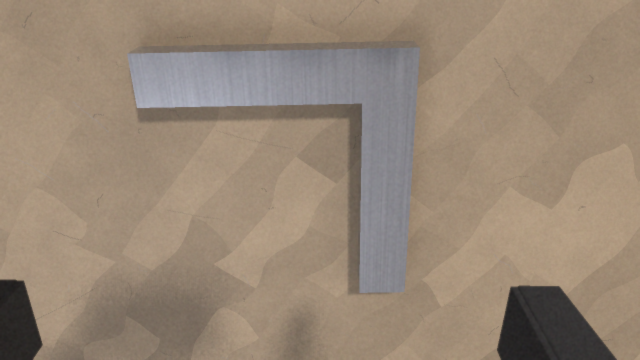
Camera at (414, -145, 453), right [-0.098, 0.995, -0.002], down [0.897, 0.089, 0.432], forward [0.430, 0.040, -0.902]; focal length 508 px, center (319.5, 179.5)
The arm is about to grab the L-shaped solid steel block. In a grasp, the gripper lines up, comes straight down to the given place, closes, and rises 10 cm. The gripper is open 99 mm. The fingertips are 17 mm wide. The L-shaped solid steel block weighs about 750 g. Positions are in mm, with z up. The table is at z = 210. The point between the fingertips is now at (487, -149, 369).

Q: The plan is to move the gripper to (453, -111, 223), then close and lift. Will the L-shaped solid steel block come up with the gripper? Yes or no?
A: No
